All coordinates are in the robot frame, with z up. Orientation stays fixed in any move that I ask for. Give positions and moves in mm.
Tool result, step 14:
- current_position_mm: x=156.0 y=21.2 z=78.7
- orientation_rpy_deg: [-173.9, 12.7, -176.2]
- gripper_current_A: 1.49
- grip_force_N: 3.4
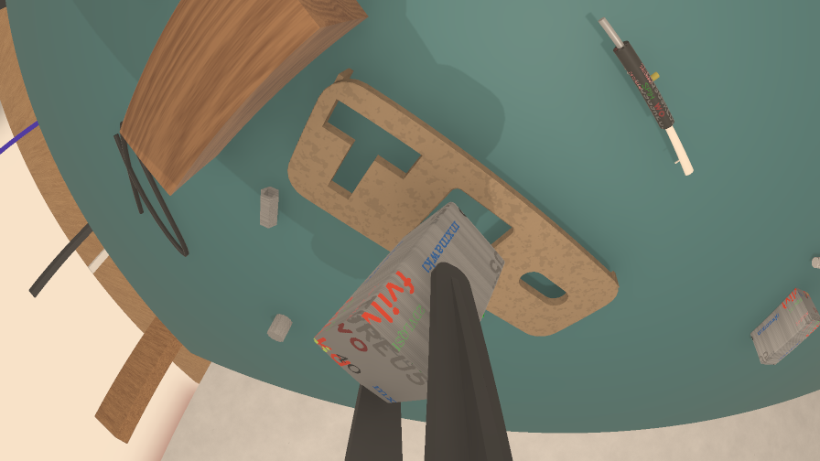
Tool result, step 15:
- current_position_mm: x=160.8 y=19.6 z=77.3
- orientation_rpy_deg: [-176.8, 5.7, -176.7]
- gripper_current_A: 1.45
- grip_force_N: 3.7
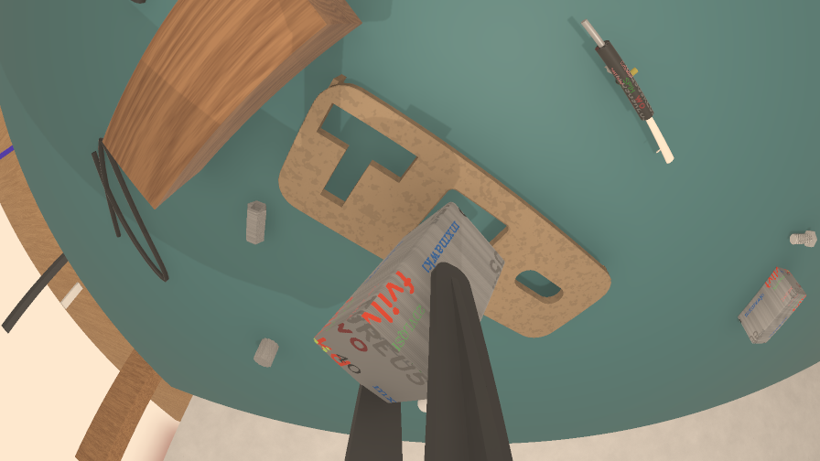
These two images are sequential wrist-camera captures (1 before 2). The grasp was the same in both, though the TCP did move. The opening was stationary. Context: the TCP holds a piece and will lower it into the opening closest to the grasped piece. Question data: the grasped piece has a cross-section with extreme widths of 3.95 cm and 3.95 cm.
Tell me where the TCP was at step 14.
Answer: x=156.0 y=21.2 z=78.7
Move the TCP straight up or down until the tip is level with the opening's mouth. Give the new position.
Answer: x=160.8 y=19.6 z=56.9
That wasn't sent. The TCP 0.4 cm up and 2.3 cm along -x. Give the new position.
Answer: x=137.8 y=19.6 z=81.3
